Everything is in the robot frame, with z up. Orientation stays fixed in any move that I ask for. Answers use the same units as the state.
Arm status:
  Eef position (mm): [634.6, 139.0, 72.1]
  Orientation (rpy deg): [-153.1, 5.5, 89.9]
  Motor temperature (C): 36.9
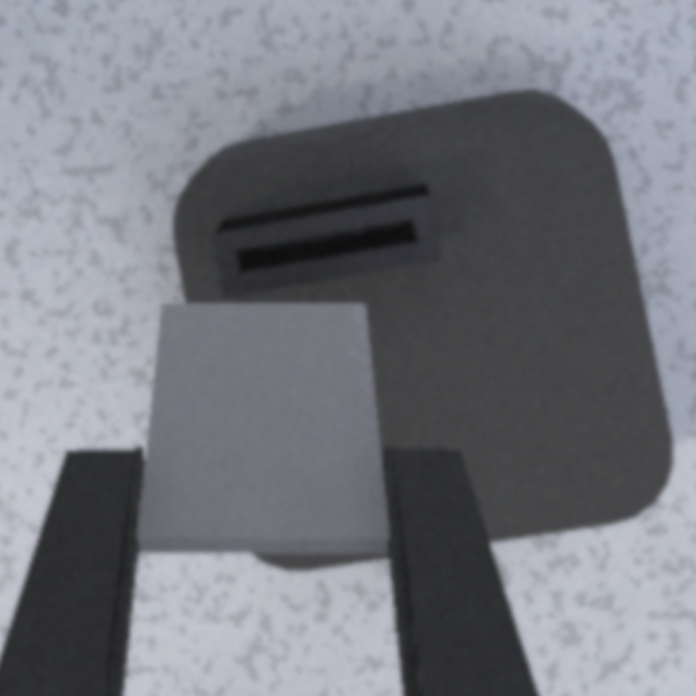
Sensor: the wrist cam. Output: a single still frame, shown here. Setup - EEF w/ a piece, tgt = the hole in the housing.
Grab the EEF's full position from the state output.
[634.6, 139.0, 72.1]
